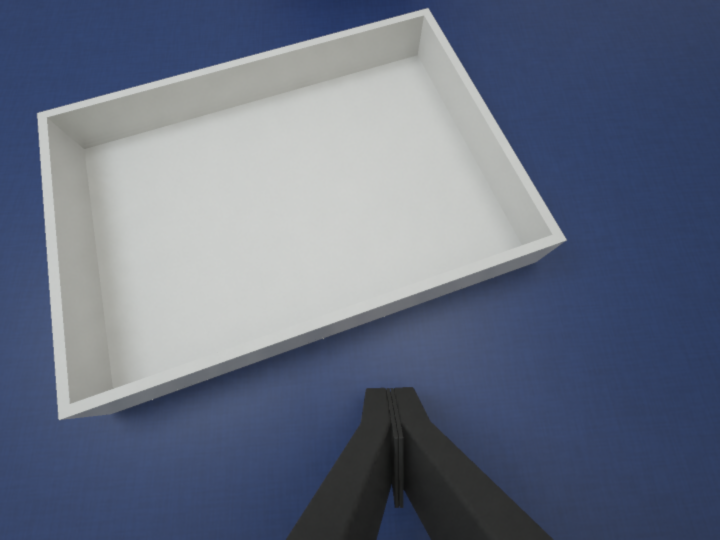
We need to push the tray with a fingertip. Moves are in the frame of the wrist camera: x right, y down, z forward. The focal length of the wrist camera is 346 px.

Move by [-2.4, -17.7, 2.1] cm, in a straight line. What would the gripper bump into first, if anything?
The tray
